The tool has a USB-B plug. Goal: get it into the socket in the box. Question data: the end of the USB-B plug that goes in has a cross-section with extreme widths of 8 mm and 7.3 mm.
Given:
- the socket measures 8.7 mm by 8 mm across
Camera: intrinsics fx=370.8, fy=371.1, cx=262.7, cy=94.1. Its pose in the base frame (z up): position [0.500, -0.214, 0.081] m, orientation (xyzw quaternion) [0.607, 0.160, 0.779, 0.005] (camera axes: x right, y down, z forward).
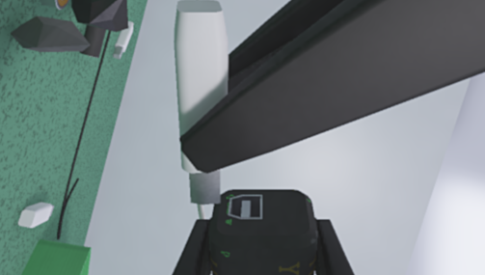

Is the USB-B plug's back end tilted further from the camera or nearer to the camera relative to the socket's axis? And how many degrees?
3° nearer

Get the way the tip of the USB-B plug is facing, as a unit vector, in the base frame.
[0.61, -0.75, 0.28]

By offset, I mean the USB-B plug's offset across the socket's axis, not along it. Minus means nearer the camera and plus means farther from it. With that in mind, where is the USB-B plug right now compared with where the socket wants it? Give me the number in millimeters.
-1 mm

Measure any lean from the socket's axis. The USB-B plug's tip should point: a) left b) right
b

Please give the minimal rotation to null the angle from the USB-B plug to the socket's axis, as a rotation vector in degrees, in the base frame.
[-1, -2, -3]

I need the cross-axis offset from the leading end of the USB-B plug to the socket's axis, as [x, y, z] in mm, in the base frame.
[-0.8, 3.5, 9.9]

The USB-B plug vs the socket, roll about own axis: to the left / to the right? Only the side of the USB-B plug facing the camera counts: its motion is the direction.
Right

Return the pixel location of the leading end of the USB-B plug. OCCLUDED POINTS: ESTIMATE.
(204, 194)

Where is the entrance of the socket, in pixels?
(245, 206)

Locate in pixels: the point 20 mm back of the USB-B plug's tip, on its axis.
(202, 128)

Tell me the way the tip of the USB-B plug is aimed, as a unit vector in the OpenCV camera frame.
[-0.05, 0.89, 0.45]

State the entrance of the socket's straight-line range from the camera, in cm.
10.4 cm

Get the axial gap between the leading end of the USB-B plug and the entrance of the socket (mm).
6

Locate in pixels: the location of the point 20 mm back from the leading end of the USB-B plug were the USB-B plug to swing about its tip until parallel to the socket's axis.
(199, 125)
